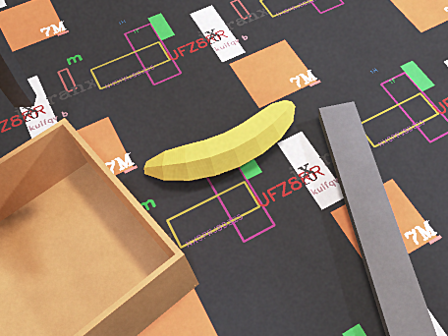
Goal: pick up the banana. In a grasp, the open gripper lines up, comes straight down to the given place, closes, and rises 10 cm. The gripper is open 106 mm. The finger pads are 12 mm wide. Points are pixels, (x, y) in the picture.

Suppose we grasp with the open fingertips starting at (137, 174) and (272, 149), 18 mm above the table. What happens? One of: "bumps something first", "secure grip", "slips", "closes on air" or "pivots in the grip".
slips
